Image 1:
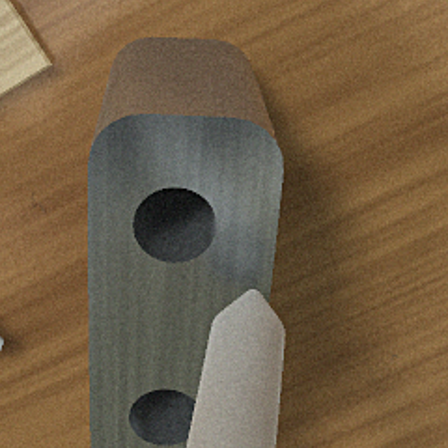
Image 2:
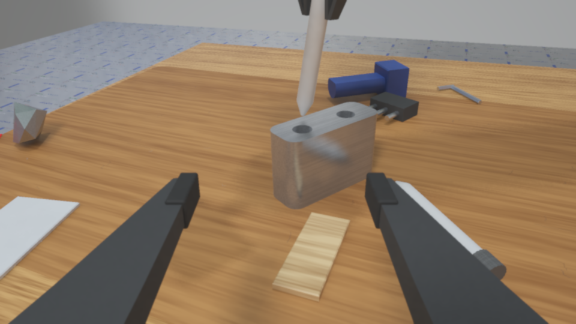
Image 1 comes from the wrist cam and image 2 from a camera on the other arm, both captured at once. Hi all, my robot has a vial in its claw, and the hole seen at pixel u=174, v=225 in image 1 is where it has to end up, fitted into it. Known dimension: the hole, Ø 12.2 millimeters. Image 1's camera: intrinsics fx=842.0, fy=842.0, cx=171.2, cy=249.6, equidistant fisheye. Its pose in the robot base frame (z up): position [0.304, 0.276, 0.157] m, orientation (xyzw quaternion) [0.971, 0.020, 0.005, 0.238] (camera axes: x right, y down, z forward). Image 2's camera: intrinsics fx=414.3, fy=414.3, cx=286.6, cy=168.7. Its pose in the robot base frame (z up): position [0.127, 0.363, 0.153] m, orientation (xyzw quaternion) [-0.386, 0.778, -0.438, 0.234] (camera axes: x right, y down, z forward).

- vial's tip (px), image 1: (253, 296)
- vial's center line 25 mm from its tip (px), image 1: (237, 408)
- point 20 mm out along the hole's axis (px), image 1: (175, 296)
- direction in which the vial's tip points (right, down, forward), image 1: [0.16, -0.51, 0.84]
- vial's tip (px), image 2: (302, 114)
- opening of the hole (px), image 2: (302, 129)
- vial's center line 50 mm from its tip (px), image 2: (315, 36)
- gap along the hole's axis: 2.7 mm
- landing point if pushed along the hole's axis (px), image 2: (302, 118)
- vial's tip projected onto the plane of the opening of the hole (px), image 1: (251, 287)

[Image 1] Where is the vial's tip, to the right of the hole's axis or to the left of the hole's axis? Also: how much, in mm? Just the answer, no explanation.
right, 10.5 mm

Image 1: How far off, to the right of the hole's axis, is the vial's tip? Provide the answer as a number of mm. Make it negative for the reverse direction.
+10.5

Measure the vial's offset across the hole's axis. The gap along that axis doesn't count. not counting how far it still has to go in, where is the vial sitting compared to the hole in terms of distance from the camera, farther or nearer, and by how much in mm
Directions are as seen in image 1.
farther, 11.5 mm

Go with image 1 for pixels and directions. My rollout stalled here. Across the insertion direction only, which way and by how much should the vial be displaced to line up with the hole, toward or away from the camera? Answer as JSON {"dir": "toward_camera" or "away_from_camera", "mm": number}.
{"dir": "toward_camera", "mm": 11.5}

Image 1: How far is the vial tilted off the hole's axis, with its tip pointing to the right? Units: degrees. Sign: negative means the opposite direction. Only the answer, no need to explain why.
+9

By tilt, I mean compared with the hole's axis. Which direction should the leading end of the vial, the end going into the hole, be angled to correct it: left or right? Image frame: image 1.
left

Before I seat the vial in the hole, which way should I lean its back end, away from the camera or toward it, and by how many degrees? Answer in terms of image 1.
Toward the camera, by 3 degrees.

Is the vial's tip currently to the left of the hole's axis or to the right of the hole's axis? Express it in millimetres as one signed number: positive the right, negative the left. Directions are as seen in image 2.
+0.3
